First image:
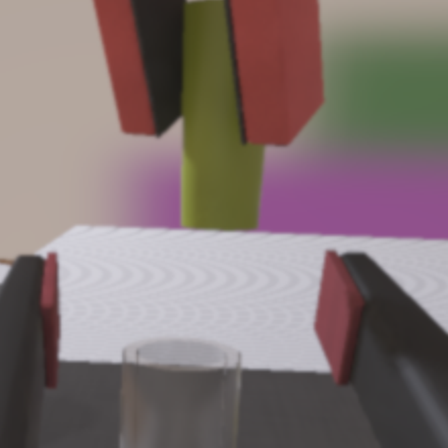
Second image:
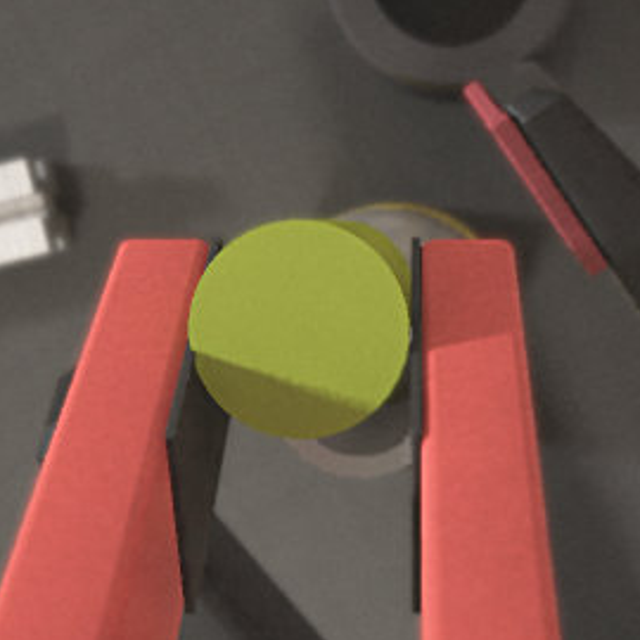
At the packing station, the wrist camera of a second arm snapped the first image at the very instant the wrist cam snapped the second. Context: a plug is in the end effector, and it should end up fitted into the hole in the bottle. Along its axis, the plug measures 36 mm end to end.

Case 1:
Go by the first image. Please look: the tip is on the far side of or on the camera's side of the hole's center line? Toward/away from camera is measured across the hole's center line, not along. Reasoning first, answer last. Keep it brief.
Tip at (219, 226), hole at (181, 352)
Gap along the axis ≈ 20.1 mm
Pushed straight in, it lands at (213, 337)
Its miss has a component of 16.8 px away from the camera
Scale that way ≈ 1.57 px/mm
Offset = 16.8 / 1.57 = 10.7 mm
=> far side
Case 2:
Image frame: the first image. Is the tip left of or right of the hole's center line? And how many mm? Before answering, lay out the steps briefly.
Tip at (219, 226), hole at (181, 352)
Gap along the axis ≈ 20.1 mm
Pushed straight in, it lands at (213, 337)
Its miss has a component of 30.8 px right
Scale that way ≈ 5.78 px/mm
Offset = 30.8 / 5.78 = 5.3 mm
=> right, 5.3 mm
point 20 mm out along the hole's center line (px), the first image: (186, 234)
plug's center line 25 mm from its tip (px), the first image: (227, 76)
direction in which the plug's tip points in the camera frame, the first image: [-0.02, 0.97, 0.25]
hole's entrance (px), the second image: (360, 387)
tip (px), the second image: (342, 291)
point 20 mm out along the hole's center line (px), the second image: (345, 417)
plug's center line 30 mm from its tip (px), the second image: (308, 321)
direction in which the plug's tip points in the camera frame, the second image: [0.03, -0.10, 0.99]
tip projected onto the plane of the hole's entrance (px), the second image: (357, 277)
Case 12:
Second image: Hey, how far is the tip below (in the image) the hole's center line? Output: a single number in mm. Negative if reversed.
-12.0
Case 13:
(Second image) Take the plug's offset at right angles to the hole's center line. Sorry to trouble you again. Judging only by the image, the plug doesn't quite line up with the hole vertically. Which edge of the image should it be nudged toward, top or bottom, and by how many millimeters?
Bottom, 12.0 mm
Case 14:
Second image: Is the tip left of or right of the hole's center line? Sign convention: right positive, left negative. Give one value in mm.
-0.2
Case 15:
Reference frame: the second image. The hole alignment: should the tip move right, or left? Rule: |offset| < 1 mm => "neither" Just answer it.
neither
